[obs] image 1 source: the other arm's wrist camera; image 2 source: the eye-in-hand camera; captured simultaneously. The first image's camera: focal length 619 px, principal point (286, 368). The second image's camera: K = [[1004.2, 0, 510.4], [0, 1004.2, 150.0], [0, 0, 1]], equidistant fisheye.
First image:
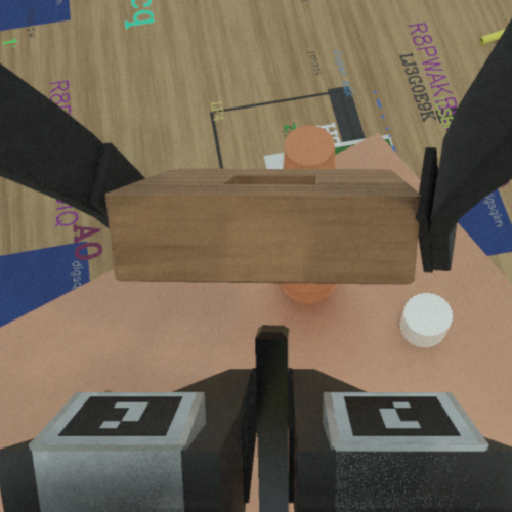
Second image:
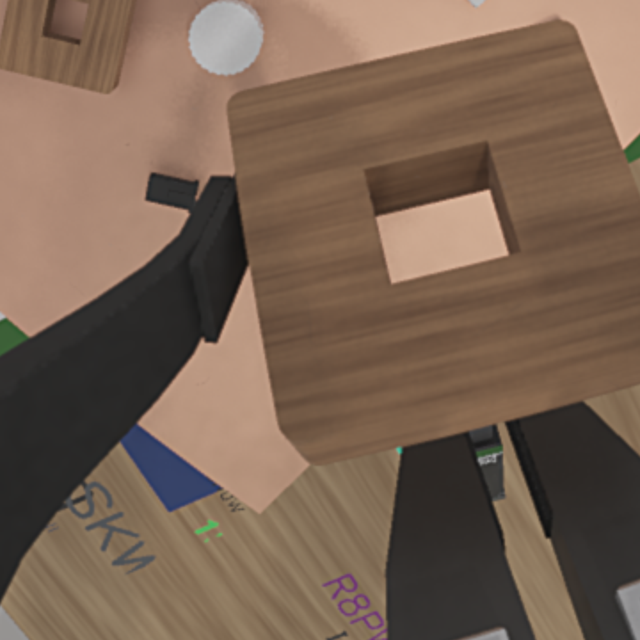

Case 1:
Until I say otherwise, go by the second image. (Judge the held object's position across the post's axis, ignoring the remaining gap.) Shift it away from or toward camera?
Toward
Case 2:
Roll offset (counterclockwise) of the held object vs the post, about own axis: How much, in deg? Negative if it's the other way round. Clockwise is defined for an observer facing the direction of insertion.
0
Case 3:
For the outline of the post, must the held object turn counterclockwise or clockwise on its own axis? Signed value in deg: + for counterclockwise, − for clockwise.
0
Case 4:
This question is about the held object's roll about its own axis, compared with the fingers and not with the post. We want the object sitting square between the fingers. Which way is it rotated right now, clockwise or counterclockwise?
Right now it's rotated counterclockwise, by 15°.
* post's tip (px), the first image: (272, 328)
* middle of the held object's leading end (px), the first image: (273, 251)
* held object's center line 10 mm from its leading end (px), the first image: (272, 200)
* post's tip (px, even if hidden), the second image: (458, 320)
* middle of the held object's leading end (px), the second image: (446, 255)
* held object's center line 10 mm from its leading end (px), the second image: (442, 223)
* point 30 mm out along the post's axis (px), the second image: (447, 235)
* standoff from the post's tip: 15 mm
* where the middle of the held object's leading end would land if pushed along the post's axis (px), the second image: (452, 295)
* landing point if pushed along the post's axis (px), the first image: (274, 321)
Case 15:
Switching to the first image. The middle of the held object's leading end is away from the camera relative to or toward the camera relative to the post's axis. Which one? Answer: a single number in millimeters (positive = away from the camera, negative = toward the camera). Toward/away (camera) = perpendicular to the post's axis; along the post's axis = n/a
4
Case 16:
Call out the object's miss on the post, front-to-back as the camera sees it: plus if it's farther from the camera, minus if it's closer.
+4 mm
